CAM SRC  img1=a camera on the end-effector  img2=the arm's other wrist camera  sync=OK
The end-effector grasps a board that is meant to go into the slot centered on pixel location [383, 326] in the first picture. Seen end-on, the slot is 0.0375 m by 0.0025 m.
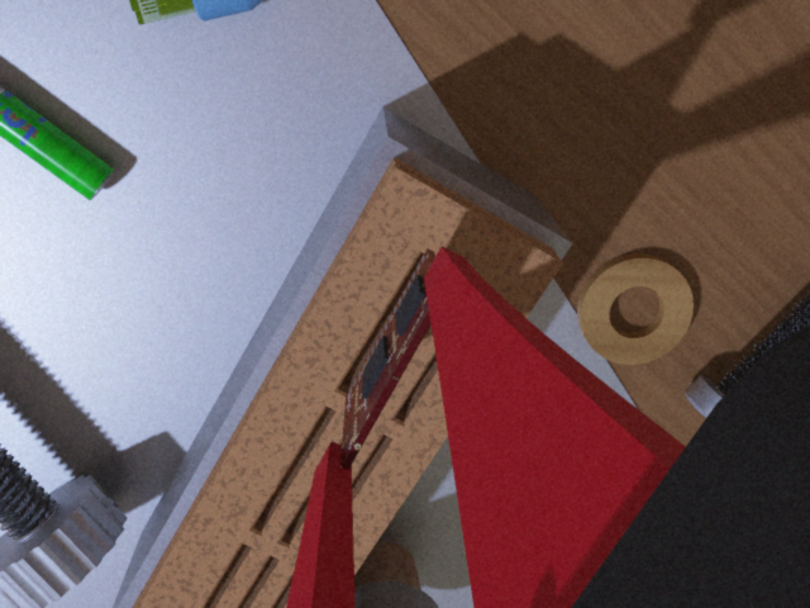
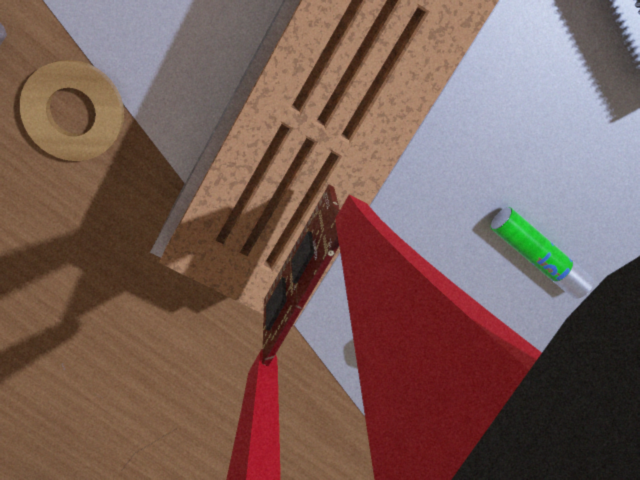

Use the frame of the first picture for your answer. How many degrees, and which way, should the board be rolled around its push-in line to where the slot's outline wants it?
2° clockwise.
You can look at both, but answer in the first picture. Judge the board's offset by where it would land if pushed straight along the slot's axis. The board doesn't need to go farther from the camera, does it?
Yes, it does.
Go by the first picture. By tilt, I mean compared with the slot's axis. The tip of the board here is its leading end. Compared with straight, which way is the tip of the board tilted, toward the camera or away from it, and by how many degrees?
Away from the camera, 3°
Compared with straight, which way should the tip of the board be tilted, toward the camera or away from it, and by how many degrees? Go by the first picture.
Toward the camera, 3°
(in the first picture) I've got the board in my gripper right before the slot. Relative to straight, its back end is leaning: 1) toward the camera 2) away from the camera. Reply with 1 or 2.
1
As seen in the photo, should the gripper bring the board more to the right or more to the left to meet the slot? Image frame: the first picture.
It should bring it more to the left.
